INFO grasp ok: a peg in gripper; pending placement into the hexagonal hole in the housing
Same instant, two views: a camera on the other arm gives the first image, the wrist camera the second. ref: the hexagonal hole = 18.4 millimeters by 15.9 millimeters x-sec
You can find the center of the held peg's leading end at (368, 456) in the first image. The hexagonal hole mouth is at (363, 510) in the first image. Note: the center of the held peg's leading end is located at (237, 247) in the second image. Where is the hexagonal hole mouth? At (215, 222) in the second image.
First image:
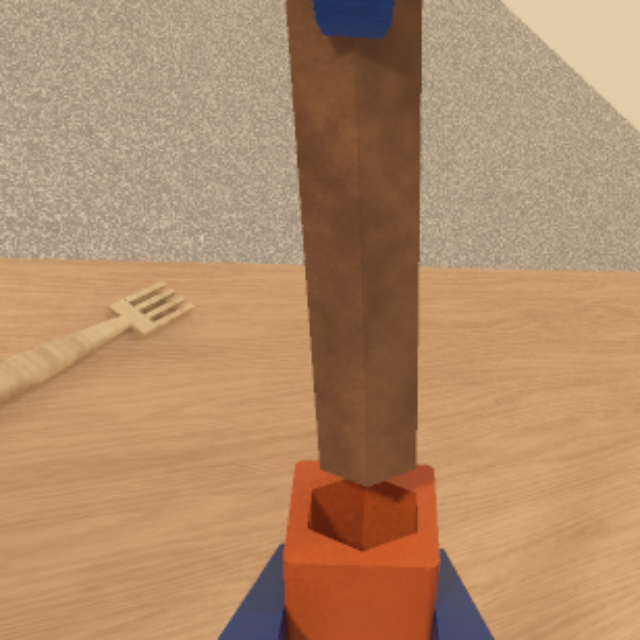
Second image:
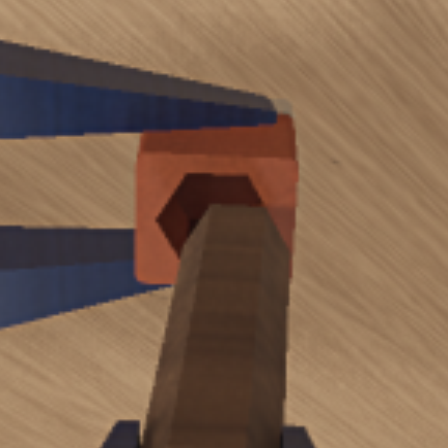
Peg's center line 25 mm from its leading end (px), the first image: (364, 303)
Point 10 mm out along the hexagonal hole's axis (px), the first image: (365, 455)
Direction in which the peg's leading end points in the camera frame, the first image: [0.00, 0.76, 0.65]
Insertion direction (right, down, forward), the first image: [-0.05, 0.79, 0.62]
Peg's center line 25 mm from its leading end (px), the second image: (228, 317)
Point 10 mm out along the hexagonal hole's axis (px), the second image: (214, 250)
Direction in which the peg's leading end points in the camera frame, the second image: [0.01, -0.45, 0.89]
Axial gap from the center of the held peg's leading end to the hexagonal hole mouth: 7.5 mm
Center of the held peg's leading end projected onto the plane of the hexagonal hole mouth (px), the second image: (237, 226)
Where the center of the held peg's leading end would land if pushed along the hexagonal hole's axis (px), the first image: (367, 496)

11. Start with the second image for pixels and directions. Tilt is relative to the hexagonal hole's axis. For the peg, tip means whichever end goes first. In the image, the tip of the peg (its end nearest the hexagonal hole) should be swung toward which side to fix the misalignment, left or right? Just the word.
left

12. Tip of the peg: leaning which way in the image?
Right

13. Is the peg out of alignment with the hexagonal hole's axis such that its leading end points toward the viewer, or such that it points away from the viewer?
Away

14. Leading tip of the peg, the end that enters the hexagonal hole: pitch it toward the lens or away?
Toward the lens

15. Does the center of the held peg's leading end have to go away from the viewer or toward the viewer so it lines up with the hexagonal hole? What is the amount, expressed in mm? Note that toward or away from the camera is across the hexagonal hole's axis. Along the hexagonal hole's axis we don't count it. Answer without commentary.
Toward, 0.6 mm
